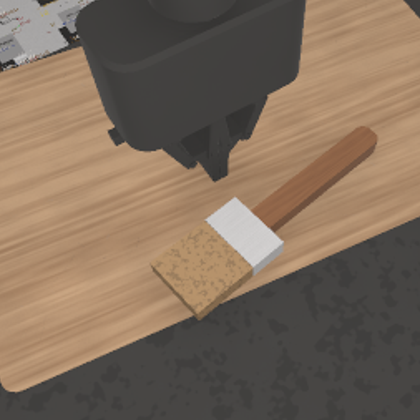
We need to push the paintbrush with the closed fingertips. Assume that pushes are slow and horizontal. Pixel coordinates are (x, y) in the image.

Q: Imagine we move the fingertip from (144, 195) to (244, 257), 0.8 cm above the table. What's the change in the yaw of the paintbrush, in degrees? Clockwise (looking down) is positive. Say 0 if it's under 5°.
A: -23

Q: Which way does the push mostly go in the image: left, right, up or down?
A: right
